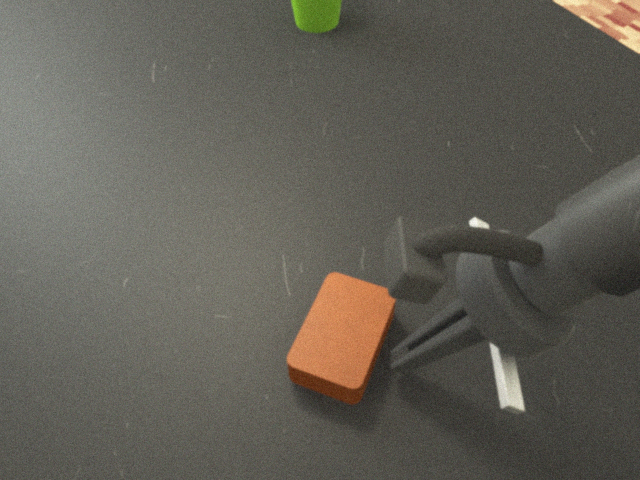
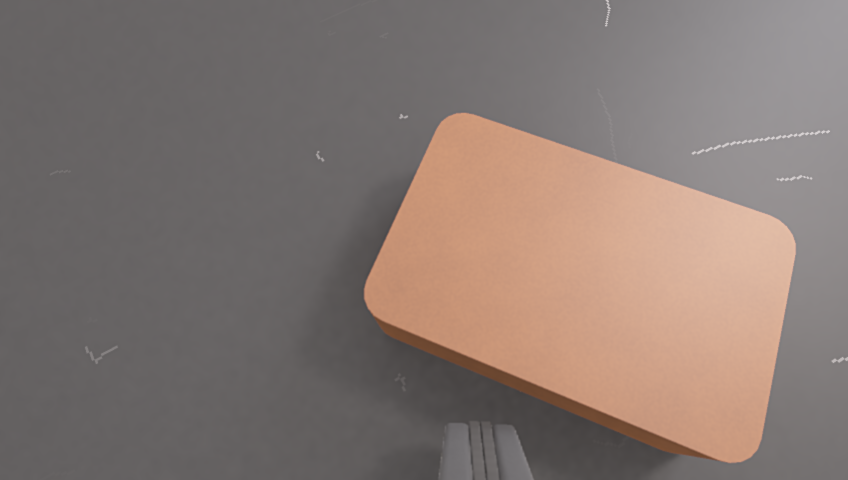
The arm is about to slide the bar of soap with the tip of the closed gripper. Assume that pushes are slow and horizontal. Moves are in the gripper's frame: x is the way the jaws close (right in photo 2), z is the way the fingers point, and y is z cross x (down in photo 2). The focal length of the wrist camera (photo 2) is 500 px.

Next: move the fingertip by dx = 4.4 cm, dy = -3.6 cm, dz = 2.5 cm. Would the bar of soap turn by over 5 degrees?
Yes.
